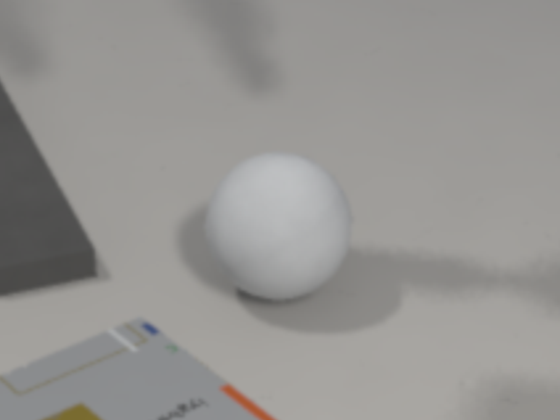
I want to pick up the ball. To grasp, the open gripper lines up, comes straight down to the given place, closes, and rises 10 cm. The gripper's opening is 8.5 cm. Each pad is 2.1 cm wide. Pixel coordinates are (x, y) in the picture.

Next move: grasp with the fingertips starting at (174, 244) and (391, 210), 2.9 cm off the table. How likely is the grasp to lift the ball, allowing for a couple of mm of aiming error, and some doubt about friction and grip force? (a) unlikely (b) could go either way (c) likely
c
